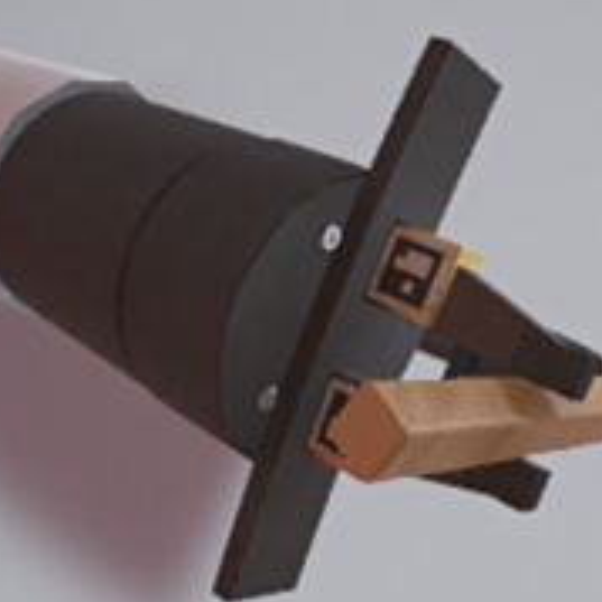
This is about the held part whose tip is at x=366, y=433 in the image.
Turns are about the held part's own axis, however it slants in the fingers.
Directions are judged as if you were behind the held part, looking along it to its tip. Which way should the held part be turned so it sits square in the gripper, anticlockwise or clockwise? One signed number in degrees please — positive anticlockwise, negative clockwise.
-24
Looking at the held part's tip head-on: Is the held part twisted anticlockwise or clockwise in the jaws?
clockwise
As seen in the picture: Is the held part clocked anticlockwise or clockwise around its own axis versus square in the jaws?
clockwise
